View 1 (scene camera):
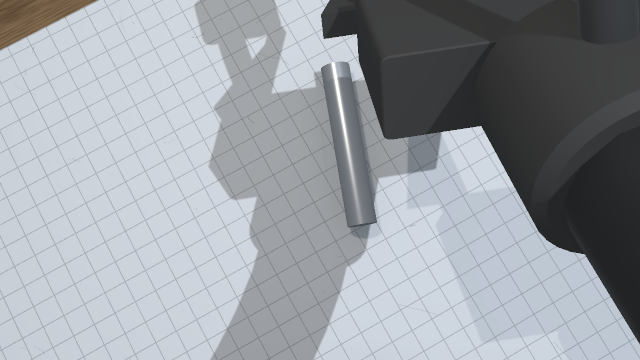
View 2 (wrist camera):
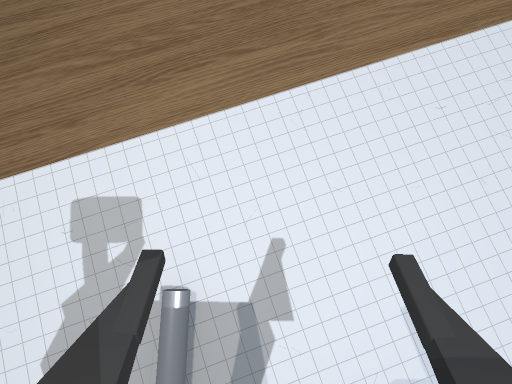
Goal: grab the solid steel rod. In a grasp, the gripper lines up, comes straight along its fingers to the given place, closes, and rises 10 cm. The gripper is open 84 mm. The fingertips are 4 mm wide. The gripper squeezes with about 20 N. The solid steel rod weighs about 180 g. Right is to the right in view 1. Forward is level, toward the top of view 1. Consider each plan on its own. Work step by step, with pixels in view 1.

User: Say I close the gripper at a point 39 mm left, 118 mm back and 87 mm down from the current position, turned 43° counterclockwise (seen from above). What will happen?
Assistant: Open fingertips: [316, 271] and [405, 157]
Their height above the table: 11 mm
Way in: clear.
The fingers overlap it by 9 mm from their tips.
They meet a corner or a slope.
That's too steep for friction to hold.
Answer: It slips out as the fingers close.

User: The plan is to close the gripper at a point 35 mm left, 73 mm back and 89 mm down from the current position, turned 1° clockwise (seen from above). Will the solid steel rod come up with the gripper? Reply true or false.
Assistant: Open fingertips: [294, 147] and [435, 129]
Their height above the table: 9 mm
Way in: clear.
The fingers overlap it by 15 mm from their tips.
Width at the pads: 16 mm
Once gripped, the pads press on it head-on.
Weight: about 180 g
Center of mass: [348, 144]
The pads can hold that.
Answer: true

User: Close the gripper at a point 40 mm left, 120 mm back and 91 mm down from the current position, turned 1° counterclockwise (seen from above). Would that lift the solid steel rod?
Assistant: Open fingertips: [287, 230] and [430, 206]
Their height above the table: 7 mm
Way in: clear.
The fingers overlap it by 7 mm from their tips.
Width at the pads: 16 mm
Once gripped, the pads press on it head-on.
Weight: about 180 g
Center of mass: [348, 144]
The pads can hold that.
Answer: Yes.

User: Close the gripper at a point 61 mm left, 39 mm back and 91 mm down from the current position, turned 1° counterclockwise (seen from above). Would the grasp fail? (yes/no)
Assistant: Open fingertips: [252, 94] and [390, 72]
Their height above the table: 7 mm
Way in: clear.
The fingers overlap it by 18 mm from their tips.
Width at the pads: 17 mm
Once gripped, the pads press on it about 10° from head-on.
Weight: about 180 g
Center of mass: [348, 144]
The pads can hold that.
Answer: no
